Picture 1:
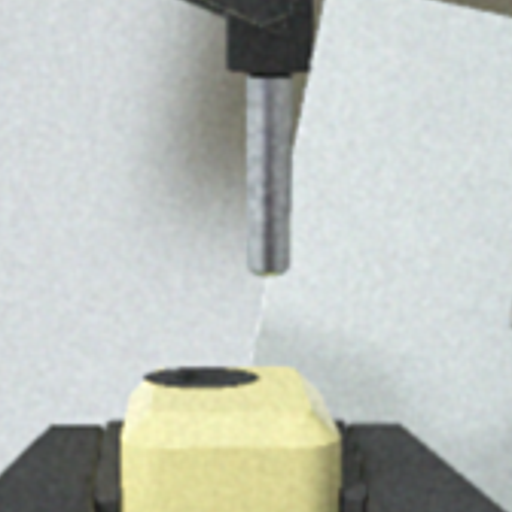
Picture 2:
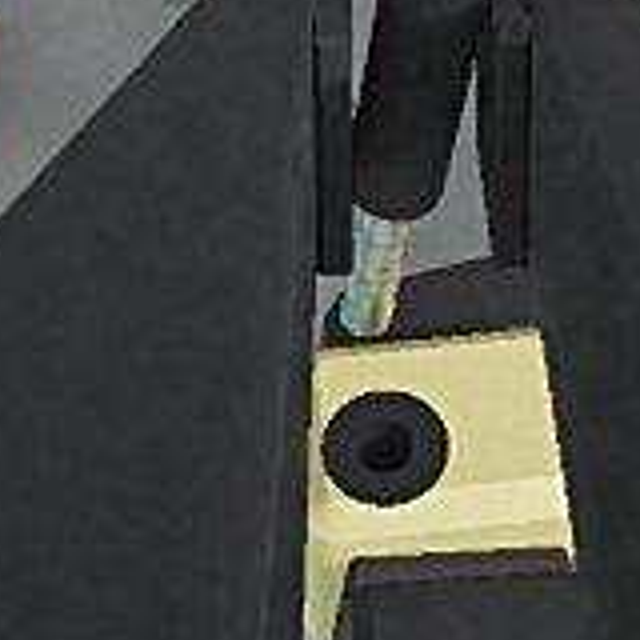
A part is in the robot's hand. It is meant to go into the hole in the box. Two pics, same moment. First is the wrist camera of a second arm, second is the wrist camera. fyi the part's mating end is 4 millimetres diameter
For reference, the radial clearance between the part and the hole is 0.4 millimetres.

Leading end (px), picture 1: x=268, y=273
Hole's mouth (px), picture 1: x=201, y=377
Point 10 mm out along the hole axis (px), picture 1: x=201, y=266
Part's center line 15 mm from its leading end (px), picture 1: x=269, y=104
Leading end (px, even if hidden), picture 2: x=364, y=319
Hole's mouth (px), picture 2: x=385, y=447
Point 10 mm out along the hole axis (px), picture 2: x=385, y=379
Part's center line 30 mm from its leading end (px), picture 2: x=417, y=73
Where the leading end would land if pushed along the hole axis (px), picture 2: x=365, y=383
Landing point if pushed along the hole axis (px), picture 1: x=268, y=375
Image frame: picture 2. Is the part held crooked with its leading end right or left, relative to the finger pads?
Left
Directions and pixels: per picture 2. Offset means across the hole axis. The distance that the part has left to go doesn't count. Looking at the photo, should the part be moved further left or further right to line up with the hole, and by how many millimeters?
Further right, 1.6 mm
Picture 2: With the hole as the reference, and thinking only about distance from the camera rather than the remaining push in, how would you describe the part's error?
Further from the camera than the target
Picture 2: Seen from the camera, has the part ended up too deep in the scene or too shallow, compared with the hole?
Too deep
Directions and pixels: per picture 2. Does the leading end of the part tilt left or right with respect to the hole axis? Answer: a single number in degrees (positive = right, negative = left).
-7.5
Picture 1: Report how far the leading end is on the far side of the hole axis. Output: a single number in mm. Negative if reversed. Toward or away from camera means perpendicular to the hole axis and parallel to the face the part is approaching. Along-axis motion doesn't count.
1.3
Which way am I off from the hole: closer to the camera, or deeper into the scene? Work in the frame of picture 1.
Deeper into the scene.
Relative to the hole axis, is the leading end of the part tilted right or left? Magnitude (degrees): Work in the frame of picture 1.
Right, 0.3°
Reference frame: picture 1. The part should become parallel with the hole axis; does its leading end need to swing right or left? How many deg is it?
Left, 0.3°
